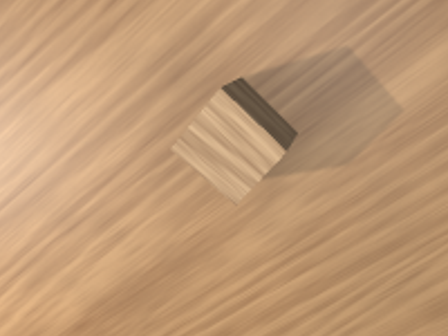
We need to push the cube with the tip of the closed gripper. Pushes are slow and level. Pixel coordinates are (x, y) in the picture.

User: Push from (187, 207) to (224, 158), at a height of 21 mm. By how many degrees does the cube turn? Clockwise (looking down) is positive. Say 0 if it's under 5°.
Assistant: 0
